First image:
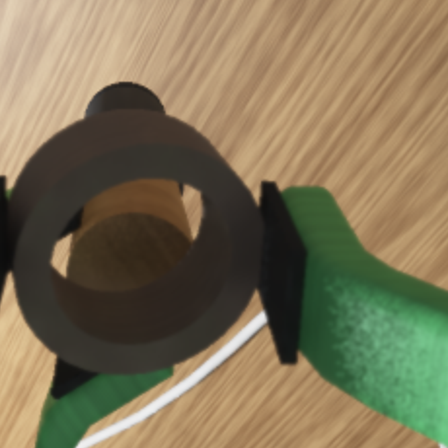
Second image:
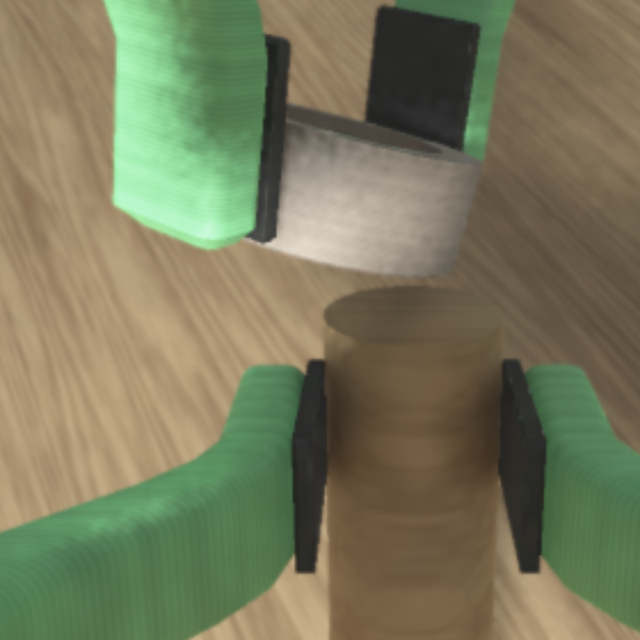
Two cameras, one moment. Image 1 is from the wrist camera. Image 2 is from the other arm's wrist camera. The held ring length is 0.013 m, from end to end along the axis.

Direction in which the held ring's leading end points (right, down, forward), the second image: [-0.25, 0.95, 0.19]
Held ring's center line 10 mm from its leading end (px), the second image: (339, 148)
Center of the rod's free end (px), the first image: (133, 278)
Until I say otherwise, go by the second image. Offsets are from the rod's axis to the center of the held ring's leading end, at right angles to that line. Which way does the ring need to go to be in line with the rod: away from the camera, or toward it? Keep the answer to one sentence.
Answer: It needs to go toward the camera.
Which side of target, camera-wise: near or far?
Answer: Far.
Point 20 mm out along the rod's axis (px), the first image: (136, 337)
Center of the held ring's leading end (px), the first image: (121, 218)
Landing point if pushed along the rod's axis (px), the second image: (319, 299)
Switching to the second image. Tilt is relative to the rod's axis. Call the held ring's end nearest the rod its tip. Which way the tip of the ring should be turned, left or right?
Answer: It should be turned to the right.
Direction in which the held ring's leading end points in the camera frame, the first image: [-0.21, -0.30, 0.93]
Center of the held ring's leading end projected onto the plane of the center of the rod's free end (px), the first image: (121, 201)
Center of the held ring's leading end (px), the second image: (318, 232)
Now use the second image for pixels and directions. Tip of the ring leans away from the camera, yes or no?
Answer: No
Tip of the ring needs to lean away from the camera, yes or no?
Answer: Yes
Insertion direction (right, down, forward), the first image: [0.00, -0.14, 0.99]
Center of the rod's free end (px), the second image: (413, 313)
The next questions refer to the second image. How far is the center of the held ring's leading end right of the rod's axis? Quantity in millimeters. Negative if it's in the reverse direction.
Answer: -11
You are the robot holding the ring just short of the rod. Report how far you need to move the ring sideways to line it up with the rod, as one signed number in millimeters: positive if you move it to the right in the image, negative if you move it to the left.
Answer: +11 mm
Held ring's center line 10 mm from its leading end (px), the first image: (138, 253)
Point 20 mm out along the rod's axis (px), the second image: (414, 137)
